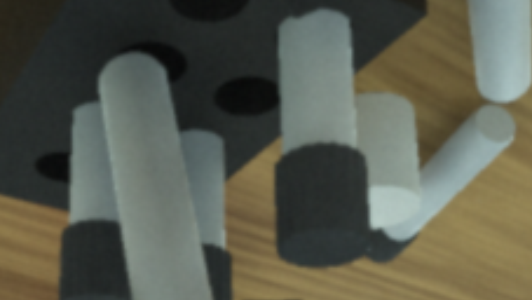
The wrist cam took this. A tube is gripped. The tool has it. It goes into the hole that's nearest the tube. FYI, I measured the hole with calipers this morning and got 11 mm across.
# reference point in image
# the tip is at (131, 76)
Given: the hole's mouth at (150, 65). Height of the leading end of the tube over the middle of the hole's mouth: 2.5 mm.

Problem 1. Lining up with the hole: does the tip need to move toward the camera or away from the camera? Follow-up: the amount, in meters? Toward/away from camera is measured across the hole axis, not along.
away, 0.0005 m
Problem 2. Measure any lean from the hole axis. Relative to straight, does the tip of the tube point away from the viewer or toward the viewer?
away
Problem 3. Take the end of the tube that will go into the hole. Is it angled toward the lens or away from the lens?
Away from the lens
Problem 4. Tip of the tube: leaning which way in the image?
Left
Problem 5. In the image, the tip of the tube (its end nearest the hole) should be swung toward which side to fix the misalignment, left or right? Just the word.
right
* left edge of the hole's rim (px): (114, 63)
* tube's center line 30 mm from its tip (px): (161, 240)
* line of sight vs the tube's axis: 44 degrees
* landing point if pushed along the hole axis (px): (132, 62)
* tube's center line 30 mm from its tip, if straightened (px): (128, 264)
